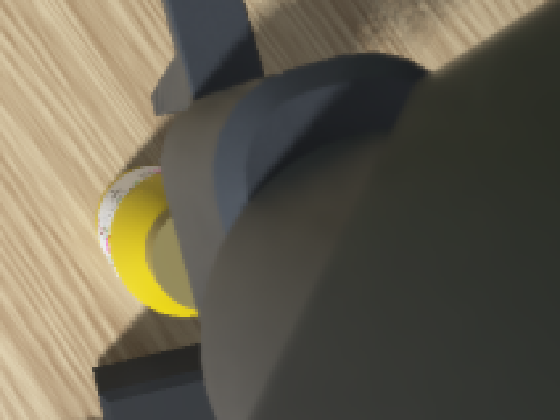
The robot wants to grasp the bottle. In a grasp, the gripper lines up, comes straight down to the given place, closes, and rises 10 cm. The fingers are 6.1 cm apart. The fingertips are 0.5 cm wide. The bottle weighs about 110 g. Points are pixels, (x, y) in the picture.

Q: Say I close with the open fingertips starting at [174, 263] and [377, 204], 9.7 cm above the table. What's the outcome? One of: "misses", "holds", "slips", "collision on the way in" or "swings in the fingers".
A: collision on the way in
